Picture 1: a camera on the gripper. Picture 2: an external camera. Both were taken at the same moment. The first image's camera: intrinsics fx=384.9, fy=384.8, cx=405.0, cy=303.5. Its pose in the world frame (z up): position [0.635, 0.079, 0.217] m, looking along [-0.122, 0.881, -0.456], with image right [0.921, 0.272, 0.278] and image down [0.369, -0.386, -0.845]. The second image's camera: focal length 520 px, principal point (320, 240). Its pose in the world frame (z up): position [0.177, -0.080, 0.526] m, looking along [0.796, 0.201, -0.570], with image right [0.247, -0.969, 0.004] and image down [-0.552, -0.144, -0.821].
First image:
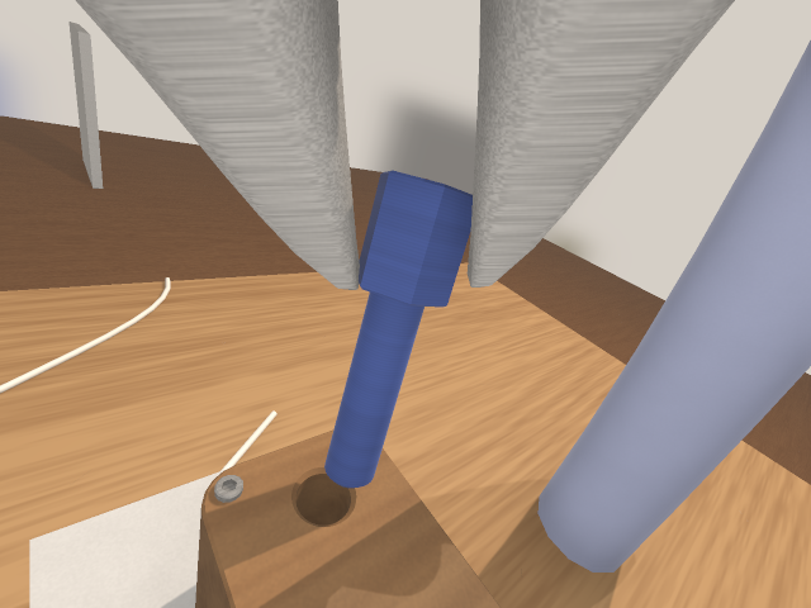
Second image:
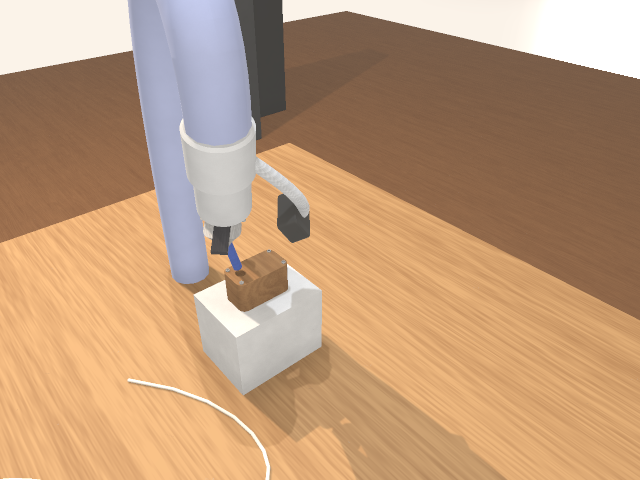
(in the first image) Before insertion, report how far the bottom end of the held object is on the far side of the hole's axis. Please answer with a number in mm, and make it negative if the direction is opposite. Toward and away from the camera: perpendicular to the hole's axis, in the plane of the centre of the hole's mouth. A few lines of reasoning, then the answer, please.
The first image: lower end at (348, 474), hole at (324, 495)
The second image: lower end at (238, 268), hole at (240, 272)
Let g be the gap along the axis, d the offset away from the first image's camera, and s the offset to the right in the first image
s ≈ 3.5 mm
In the first image it looks 4.8 mm out along the axis: 0.57 g + 0.82 d - 0.03 s = 4.8
In the second image it looks 5.6 mm out along the axis: 0.79 g + 0.16 d + 0.59 s = 5.6
Solving: g = 3.8 mm, d = 3.3 mm
=> 3.3
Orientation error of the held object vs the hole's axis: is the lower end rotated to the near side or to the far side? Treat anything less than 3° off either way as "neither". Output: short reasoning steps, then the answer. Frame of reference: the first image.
If it were straight, the held object would be seen about 38° from end-on
It's seen about 51° from end-on
Its top leans 51 - 38 = 13° to the far side, so its lower end points to the near side
=> Near side
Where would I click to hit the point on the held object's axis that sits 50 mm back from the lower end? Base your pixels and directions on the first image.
(411, 249)
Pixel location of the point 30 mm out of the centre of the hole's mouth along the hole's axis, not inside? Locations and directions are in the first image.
(356, 389)
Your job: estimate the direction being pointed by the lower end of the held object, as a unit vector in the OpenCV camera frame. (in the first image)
[-0.27, 0.93, 0.23]
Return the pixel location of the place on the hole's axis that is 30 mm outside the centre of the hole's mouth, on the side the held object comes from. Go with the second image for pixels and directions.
(238, 252)
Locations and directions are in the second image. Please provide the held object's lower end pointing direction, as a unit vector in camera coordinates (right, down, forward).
[0.23, 0.79, 0.56]
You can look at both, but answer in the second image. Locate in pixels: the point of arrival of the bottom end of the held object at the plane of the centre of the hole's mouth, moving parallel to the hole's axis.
(238, 271)
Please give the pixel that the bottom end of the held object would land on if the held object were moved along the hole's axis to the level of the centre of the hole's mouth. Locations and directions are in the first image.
(344, 486)
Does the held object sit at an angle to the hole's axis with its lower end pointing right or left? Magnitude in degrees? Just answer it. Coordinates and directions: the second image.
Right, 14°
